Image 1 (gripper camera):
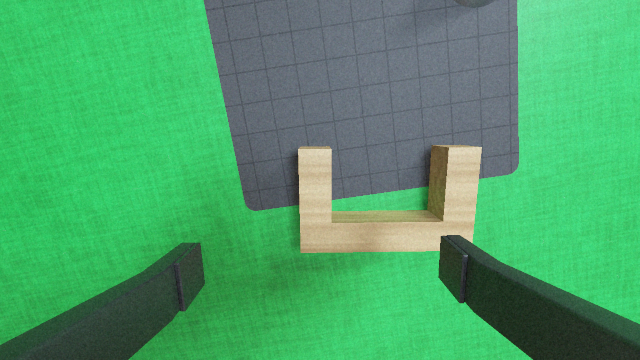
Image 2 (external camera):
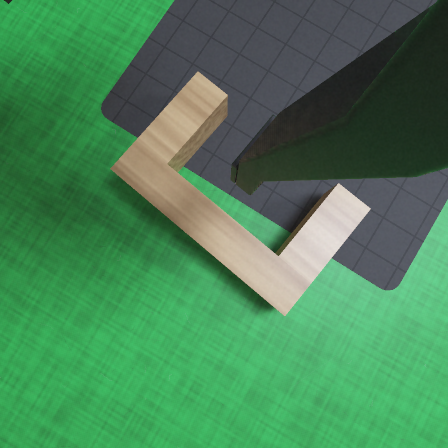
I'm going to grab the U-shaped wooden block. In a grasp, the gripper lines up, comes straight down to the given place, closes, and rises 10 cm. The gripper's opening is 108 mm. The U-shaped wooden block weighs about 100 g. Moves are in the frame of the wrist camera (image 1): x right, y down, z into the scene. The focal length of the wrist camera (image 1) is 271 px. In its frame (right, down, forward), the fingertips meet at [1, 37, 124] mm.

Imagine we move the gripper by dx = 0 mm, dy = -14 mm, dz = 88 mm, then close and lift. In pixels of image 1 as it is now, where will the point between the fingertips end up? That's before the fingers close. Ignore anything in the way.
[320, 209]

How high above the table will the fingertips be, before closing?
18 mm

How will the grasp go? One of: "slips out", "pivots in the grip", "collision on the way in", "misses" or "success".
collision on the way in

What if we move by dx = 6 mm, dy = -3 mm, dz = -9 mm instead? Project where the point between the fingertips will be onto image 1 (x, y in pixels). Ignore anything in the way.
[334, 259]

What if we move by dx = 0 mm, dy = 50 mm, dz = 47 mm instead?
[320, 317]

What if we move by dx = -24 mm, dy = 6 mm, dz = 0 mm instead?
[268, 273]
